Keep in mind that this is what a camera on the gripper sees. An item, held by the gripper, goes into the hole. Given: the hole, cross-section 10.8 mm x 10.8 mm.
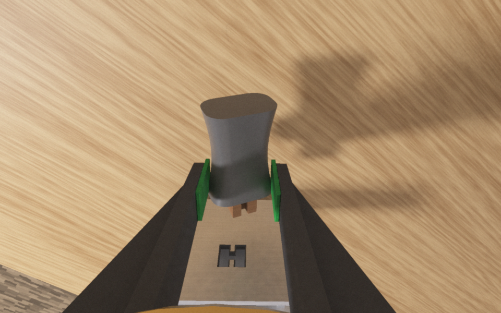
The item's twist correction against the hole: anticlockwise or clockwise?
The twist correction is clockwise.

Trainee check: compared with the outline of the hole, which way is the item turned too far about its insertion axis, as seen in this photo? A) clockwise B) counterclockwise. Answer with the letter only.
B

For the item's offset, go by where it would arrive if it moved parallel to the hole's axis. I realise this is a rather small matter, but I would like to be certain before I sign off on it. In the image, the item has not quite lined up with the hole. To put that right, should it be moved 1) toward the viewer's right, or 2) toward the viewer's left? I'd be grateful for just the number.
2

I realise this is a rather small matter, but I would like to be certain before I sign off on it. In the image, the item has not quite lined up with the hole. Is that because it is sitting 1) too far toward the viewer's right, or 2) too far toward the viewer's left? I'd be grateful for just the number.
1

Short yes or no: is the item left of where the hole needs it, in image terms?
No

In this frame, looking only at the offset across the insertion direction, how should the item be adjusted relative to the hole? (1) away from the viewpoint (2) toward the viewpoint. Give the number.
2

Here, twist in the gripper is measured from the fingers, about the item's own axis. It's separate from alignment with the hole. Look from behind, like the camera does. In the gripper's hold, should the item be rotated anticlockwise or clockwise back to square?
It should be rotated clockwise by 22 degrees.
